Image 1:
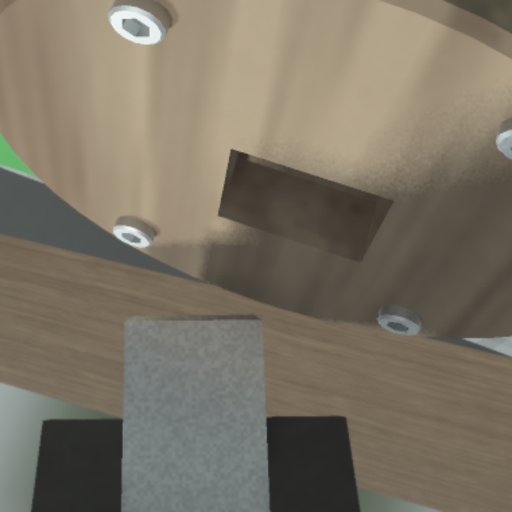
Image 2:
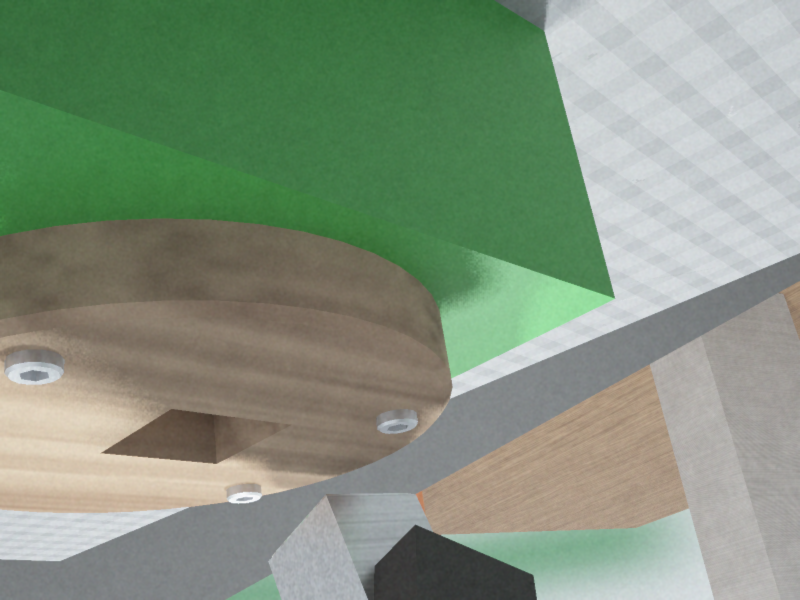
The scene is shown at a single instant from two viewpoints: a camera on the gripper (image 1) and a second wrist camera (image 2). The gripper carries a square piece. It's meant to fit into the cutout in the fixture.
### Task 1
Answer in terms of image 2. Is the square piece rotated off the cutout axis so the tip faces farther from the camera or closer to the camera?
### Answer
farther

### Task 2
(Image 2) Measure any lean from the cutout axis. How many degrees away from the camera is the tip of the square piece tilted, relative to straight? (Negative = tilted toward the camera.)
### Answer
14°

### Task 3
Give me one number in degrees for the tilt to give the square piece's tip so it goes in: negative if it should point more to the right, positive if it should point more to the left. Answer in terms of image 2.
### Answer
-13°

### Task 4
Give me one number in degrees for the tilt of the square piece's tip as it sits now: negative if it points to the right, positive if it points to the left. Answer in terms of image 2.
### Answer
+13°

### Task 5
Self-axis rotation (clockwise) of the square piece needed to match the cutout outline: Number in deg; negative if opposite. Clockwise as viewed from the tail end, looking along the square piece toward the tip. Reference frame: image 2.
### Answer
3

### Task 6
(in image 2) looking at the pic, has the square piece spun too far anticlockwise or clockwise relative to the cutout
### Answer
anticlockwise

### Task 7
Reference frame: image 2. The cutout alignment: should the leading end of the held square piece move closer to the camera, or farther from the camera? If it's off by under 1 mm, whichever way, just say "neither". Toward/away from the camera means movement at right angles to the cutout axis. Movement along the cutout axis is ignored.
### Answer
closer

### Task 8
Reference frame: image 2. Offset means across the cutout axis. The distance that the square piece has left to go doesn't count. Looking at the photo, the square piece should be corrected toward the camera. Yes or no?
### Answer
Yes
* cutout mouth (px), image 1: (299, 208)
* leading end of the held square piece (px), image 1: (193, 331)
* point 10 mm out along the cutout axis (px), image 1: (275, 286)
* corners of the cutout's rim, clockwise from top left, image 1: (230, 148), (394, 200), (360, 262), (217, 215)
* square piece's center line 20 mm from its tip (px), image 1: (195, 483)
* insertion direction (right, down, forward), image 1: [0.31, -0.82, 0.48]
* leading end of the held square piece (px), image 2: (340, 522)
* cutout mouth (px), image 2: (196, 439)
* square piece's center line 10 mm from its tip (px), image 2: (363, 578)
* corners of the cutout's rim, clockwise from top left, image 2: (99, 453), (171, 408), (291, 424), (216, 464)
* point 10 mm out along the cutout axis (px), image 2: (200, 512)
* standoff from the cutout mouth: 8.0 mm
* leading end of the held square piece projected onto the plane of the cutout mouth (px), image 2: (334, 473)
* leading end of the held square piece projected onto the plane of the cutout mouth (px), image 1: (211, 279)

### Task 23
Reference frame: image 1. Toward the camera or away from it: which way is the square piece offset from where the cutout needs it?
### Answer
Away

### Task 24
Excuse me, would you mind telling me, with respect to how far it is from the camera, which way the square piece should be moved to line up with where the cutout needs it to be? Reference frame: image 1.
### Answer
Nearer the camera

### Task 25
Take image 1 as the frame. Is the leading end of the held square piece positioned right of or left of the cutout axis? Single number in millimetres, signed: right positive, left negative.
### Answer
-7.9
